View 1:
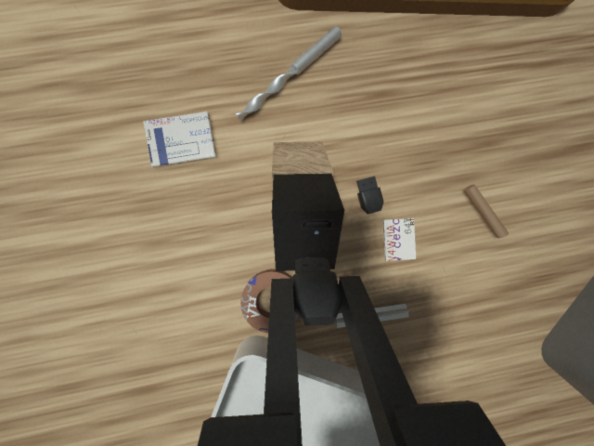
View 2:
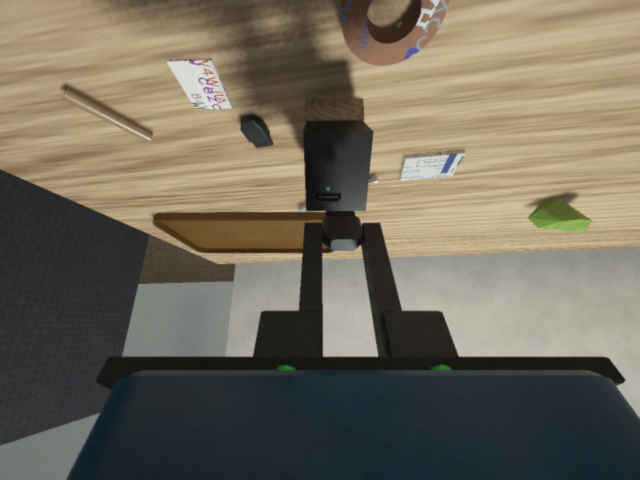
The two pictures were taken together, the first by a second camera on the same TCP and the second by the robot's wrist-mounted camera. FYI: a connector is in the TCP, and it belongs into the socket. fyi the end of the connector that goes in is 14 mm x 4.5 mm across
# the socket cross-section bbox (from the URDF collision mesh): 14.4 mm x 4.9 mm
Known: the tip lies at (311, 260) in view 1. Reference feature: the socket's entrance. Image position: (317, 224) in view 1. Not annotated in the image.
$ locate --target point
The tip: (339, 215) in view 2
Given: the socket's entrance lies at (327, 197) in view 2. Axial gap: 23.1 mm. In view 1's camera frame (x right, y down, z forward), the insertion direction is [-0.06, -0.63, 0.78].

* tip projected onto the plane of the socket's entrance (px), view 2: (337, 196)
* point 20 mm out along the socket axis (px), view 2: (328, 213)
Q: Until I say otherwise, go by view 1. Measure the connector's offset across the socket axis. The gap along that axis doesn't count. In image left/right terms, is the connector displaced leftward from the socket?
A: Yes
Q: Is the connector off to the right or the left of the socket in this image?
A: The left
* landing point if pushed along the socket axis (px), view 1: (306, 225)
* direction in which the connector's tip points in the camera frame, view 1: [-0.06, -0.63, 0.78]
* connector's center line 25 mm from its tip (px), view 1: (319, 316)
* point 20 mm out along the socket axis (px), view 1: (322, 254)
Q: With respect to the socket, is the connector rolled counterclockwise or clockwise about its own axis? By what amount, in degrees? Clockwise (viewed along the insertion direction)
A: 0°
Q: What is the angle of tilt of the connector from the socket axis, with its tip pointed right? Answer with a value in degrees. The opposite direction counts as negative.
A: 0
